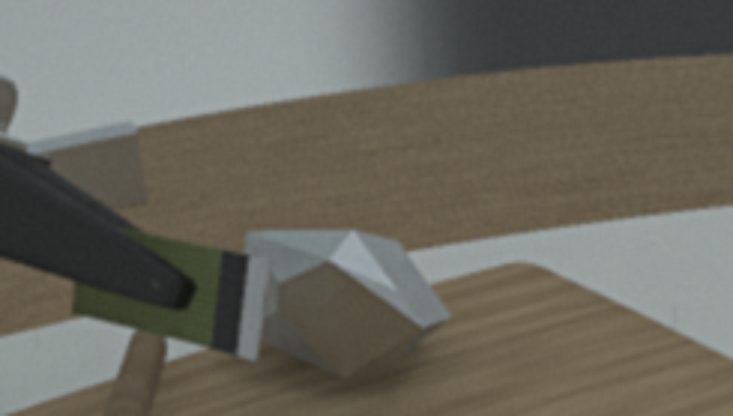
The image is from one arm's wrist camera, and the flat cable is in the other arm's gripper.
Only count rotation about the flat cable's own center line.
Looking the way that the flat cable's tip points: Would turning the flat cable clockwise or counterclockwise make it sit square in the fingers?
counterclockwise

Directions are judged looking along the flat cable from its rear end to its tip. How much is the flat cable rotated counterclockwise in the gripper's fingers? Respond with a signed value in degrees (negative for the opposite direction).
-15

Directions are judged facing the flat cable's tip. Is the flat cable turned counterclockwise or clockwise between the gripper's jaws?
counterclockwise
